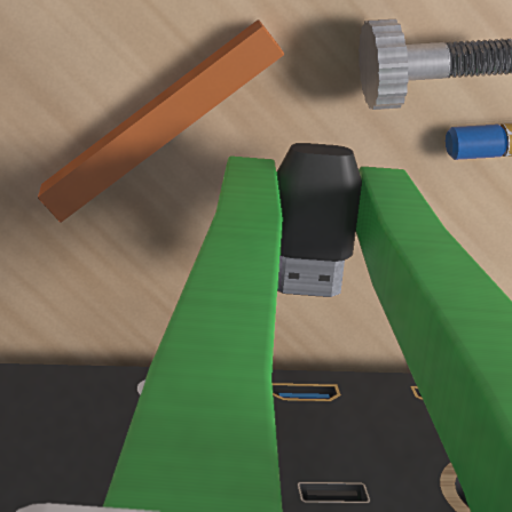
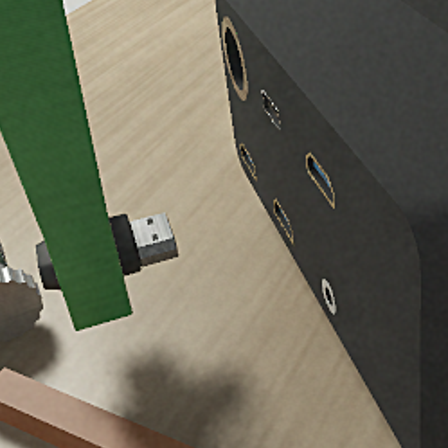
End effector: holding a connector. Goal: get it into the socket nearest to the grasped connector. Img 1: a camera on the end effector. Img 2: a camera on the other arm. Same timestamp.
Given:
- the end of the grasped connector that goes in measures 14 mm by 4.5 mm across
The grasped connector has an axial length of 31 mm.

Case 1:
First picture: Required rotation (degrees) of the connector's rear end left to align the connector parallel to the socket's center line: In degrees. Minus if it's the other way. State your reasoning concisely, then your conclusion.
Tip at [306, 291]
30 mm back along its center line: [321, 152]
If it were straight, that would be at [321, 152]
The difference has a component of 0.0 px right
At about 5.14 px/mm, that's 0.0 / 5.14 = 0.0 mm
Its rear end leans asin(0.0 / 30) = 0° that way
Answer: 0
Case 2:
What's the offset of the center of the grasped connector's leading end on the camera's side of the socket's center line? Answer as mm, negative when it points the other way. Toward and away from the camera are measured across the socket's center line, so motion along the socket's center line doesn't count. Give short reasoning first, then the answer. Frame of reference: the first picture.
The first picture: tip at [306, 291], socket at [304, 392]
The second picture: tip at [171, 231], socket at [283, 219]
Let g be the gap along the axis, d the offset away from the first picture's camera, and s the offset to the right in the first picture
s ≈ -2.1 mm
In the first picture it looks 19.7 mm out along the axis: 0.84 g + 0.54 d = 19.7
In the second picture it looks -4.5 mm across the axis (down is positive): 0.64 d - 0.77 s = -4.5
Solving: g = 29.6 mm, d = -9.6 mm
Answer: 9.6
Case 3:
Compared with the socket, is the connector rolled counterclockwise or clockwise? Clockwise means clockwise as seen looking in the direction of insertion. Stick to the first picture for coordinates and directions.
Clockwise
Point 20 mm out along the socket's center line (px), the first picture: [313, 311]
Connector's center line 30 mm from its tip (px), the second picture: [43, 266]
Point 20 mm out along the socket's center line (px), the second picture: [209, 239]
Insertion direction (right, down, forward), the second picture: [0.92, -0.24, 0.30]
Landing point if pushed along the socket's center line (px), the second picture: [285, 200]
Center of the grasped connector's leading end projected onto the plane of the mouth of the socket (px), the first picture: [292, 415]
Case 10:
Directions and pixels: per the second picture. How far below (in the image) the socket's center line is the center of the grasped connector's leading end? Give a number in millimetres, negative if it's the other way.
-4.6
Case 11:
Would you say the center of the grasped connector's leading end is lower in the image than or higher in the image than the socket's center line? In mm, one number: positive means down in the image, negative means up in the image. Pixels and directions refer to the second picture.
-4.6
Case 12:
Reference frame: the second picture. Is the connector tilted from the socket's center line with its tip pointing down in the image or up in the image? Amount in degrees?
0 degrees
